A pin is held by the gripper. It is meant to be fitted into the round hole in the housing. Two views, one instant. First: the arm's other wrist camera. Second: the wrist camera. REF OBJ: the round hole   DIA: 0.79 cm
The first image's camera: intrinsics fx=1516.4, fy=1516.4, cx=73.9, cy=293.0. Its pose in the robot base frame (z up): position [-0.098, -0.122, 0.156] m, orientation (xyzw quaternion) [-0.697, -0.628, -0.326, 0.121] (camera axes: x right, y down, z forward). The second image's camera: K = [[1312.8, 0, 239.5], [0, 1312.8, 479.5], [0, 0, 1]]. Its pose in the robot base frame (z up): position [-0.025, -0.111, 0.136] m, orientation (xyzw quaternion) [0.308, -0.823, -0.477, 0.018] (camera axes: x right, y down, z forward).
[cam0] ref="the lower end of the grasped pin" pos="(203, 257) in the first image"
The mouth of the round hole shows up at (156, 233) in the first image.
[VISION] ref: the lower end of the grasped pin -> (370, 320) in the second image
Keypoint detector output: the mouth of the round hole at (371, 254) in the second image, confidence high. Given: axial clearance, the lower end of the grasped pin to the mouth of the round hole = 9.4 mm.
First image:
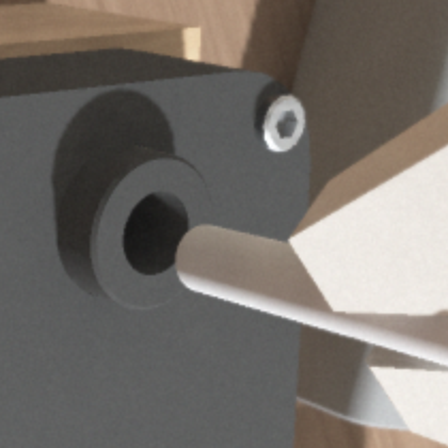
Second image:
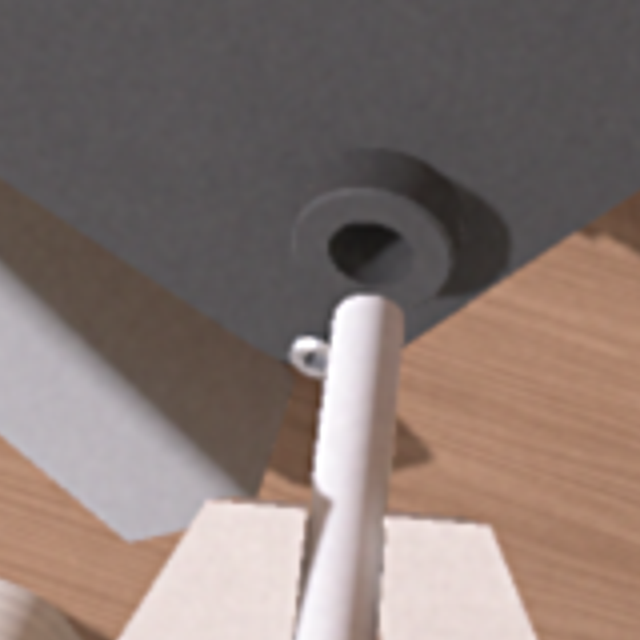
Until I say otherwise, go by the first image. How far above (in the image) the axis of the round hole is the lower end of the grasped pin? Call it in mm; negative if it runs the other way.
-0.8

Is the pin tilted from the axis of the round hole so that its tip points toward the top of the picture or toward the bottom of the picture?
down

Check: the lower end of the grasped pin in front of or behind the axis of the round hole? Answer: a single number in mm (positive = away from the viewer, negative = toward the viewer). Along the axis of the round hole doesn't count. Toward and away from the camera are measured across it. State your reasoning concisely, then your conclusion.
The first image: tip at (203, 257), round hole at (156, 233)
The second image: tip at (370, 320), round hole at (371, 254)
Let g be the gap along the axis, d the offset away from the first image's camera, and s the offset downward in the first image
s ≈ 0.8 mm
In the first image it looks 4.5 mm out along the axis: 0.68 g + 0.73 d = 4.5
In the second image it looks 1.5 mm across the axis (right is positive): -0.75 d - 0.66 s = 1.5
Solving: g = 9.5 mm, d = -2.7 mm
So: -2.7

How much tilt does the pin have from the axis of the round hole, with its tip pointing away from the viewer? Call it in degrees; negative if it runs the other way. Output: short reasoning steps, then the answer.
Tip at (203, 257)
20 mm back along its center line: (360, 299)
If it were straight, that would be at (379, 316)
The difference has a component of 21.8 px toward the viewer
At about 8.47 px/mm, that's 21.8 / 8.47 = 2.6 mm
Its tail end leans asin(2.6 / 20) = 7° that way, so its tip points away from the viewer
So: 7
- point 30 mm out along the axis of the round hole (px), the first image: (409, 315)
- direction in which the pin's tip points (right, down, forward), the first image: [-0.52, -0.18, 0.84]
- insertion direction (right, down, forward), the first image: [-0.61, -0.24, 0.76]
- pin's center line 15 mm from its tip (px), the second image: (354, 462)
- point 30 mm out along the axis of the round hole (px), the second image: (288, 532)
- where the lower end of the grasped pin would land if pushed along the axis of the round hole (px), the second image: (392, 241)
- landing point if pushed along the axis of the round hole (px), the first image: (133, 234)

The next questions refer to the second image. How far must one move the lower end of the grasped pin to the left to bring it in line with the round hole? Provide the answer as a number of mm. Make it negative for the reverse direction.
1.5

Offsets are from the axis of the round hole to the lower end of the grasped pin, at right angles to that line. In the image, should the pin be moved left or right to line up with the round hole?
Left
